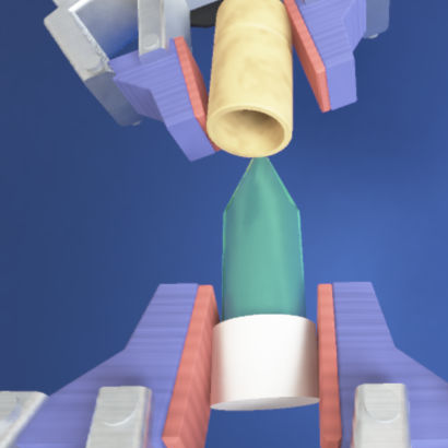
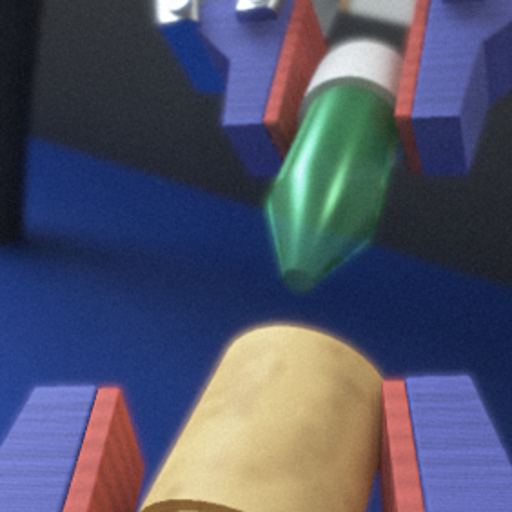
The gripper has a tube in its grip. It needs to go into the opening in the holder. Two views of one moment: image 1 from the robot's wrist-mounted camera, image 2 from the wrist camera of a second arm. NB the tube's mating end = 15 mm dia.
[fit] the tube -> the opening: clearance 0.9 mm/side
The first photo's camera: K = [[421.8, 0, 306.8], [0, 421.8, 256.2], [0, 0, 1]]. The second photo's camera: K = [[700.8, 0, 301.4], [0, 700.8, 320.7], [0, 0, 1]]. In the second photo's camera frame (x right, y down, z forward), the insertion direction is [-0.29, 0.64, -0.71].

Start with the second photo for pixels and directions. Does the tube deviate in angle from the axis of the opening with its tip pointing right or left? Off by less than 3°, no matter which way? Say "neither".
Right
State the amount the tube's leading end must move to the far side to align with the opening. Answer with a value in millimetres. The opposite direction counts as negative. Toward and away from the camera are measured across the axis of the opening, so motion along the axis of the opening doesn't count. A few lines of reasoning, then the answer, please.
The second photo: tip at [298, 280], opening at [306, 390]
The first photo: tip at [260, 161], opening at [249, 133]
Let g be the gap along the axis, d the offset away from the second photo's camera, and s the offset to the right in the second photo
s ≈ -6.2 mm
In the second photo it looks 12.0 mm out along the axis: 0.77 g - 0.64 d - 0.03 s = 12.0
In the first photo it looks 5.4 mm out along the axis: 0.8 g + 0.48 d + 0.36 s = 5.4
Solving: g = 12.0 mm, d = -4.1 mm
Answer: 4.1
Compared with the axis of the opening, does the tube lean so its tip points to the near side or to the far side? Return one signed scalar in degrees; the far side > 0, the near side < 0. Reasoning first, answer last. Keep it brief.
Tip at [298, 280]
30 mm back along its center line: [344, 152]
If it were straight, that would be at [356, 162]
The difference has a component of 4.4 px to the near side
At about 5.79 px/mm, that's 4.4 / 5.79 = 0.8 mm
Its tail end leans asin(0.8 / 30) = 2° that way, so its tip points to the far side
Answer: 2
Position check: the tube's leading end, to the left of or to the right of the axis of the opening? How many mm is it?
6.2 mm left
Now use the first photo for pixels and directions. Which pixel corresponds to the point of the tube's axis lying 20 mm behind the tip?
[262, 245]
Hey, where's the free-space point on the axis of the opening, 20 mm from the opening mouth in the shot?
[245, 208]
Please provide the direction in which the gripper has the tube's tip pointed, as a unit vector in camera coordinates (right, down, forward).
[-0.07, -0.91, 0.42]
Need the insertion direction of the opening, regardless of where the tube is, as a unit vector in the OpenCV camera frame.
[-0.01, -0.93, 0.36]
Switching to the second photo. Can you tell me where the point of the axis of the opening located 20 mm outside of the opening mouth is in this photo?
[349, 284]
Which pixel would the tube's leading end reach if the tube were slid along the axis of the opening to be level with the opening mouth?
[265, 346]
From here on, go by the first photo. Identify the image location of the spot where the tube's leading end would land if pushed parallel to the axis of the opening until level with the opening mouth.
[262, 115]
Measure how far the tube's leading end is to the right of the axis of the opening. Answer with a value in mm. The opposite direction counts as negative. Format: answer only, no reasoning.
2.7
